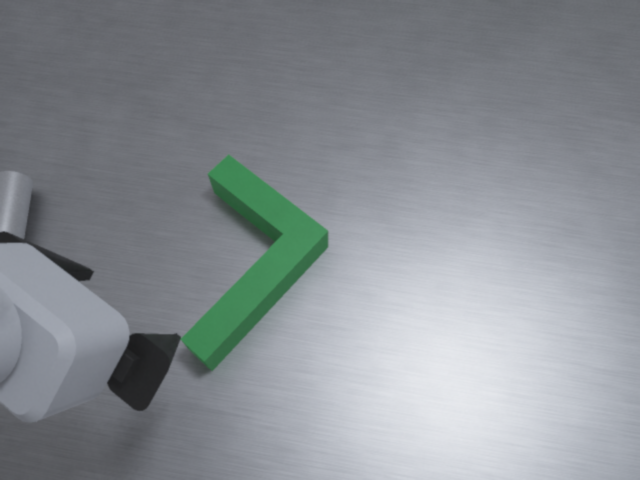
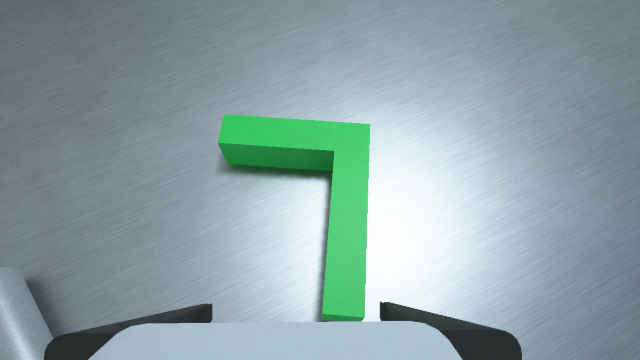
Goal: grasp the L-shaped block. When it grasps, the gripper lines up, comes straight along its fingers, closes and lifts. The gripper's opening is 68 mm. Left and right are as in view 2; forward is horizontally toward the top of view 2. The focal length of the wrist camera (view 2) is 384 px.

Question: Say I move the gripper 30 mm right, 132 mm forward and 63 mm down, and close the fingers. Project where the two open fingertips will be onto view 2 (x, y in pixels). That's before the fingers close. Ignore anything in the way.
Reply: [300, 126] and [397, 125]

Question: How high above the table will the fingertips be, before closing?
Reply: 42 mm

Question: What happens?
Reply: The fingers miss it, and close on air.

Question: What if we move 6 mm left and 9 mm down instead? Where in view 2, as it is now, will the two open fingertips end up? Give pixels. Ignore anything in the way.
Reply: [204, 313] and [363, 312]

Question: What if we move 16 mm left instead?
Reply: [173, 311] and [340, 309]
